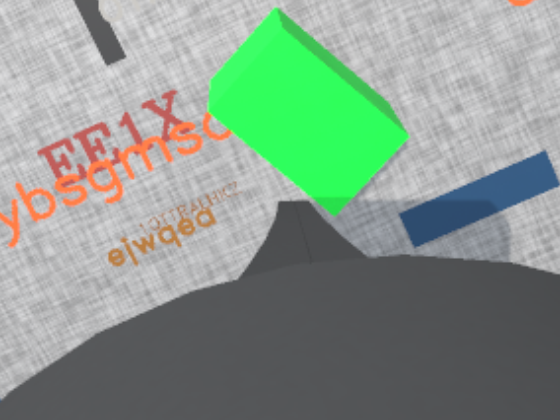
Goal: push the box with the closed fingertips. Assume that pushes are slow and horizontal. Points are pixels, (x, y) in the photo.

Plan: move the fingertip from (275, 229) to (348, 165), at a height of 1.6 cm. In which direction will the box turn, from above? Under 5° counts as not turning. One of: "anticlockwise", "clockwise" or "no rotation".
anticlockwise
